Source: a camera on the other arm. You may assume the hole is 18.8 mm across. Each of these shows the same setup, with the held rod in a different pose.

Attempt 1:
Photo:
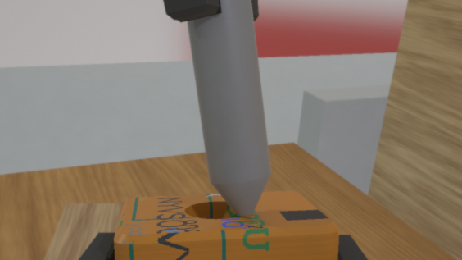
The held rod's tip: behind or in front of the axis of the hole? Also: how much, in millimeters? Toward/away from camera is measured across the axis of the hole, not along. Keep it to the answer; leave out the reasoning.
in front, 6.9 mm
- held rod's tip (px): (244, 213)
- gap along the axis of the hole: 0.7 mm

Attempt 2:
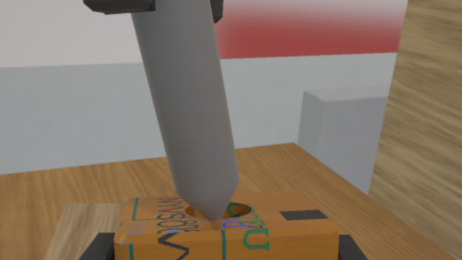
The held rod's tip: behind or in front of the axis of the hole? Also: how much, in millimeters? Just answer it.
in front, 10.9 mm
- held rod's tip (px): (214, 216)
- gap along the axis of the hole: 1.3 mm

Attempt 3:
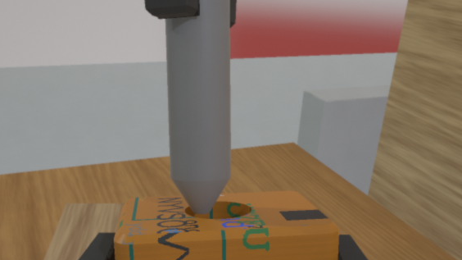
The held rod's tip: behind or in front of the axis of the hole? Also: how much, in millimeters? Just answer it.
in front, 3.4 mm
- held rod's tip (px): (201, 212)
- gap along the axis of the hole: 0.3 mm

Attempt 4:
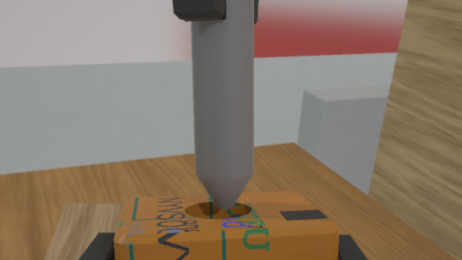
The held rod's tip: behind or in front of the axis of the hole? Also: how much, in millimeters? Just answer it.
behind, 1.9 mm
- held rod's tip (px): (224, 207)
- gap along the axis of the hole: 0.2 mm

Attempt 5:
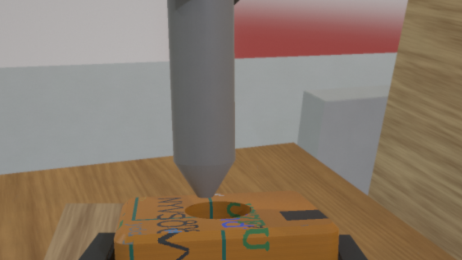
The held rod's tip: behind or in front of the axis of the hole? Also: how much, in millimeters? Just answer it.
in front, 4.2 mm
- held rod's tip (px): (205, 196)
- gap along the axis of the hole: 5.0 mm

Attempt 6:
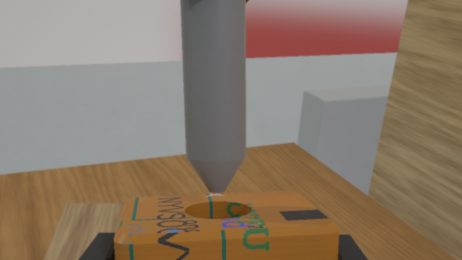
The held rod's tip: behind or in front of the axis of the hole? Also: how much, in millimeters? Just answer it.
in front, 0.7 mm
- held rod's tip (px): (216, 191)
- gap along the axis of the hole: 5.5 mm

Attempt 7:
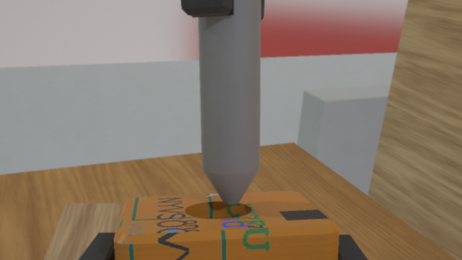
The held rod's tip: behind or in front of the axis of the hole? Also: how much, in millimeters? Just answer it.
behind, 3.2 mm
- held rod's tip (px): (231, 202)
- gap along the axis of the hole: 1.2 mm

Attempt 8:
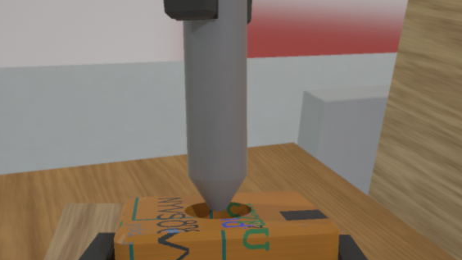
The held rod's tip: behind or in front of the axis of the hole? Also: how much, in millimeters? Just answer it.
0.0 mm
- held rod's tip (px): (218, 209)
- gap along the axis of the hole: 0.2 mm
